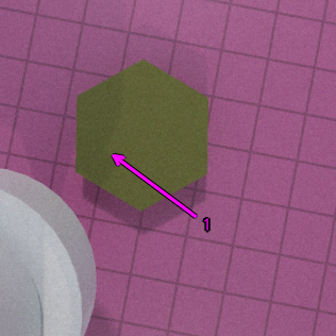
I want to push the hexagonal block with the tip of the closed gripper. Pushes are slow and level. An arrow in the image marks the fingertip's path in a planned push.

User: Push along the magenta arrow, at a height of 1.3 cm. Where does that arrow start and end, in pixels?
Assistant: From (195, 216) to (114, 155)

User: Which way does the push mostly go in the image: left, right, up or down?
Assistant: left

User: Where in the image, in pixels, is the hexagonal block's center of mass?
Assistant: (143, 133)

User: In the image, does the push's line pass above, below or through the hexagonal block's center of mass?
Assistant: Below it

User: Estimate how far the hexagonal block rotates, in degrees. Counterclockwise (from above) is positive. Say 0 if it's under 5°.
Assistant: -35
